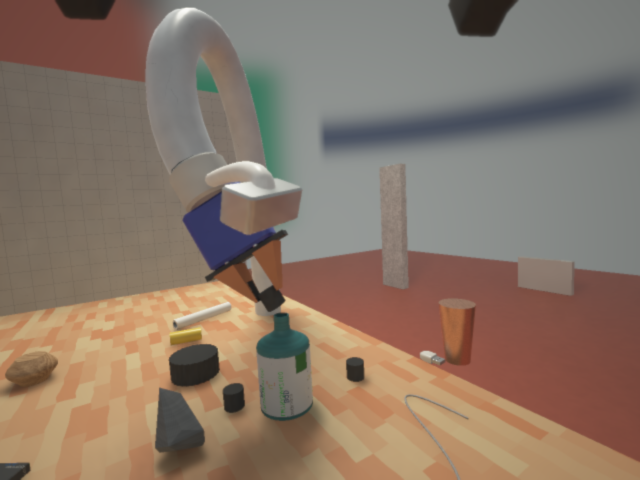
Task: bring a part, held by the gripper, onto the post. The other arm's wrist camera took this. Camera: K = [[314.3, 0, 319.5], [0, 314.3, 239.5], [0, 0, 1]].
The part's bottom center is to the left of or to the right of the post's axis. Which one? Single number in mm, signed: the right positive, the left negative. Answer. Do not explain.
-3.7
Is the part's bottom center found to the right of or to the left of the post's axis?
Left
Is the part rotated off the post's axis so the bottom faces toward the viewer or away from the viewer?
Toward
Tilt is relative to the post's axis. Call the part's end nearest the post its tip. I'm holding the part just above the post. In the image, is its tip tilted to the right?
Yes
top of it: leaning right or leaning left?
left
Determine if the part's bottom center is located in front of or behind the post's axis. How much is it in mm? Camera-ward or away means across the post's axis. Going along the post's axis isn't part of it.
Can't tell exactly from this view: somewhere between 6.0 mm in front and 7.0 mm behind. I'd look again from closer, or from another side.
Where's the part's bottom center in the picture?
(277, 306)
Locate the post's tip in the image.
(281, 314)
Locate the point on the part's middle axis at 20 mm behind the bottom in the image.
(266, 290)
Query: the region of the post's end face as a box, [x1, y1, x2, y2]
[273, 312, 289, 317]
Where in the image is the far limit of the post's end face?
(281, 312)
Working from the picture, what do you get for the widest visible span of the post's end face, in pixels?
16 px
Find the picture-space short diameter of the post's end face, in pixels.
5 px
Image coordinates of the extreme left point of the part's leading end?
(268, 311)
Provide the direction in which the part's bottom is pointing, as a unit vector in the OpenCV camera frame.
[0.52, 0.85, 0.08]
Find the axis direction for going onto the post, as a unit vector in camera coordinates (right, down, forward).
[0.05, 0.99, 0.10]
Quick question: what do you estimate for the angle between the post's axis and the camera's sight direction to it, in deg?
72°
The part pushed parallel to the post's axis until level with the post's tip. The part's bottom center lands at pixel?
(277, 314)
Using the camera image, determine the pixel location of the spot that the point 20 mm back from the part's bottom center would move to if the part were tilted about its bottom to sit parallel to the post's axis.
(275, 287)
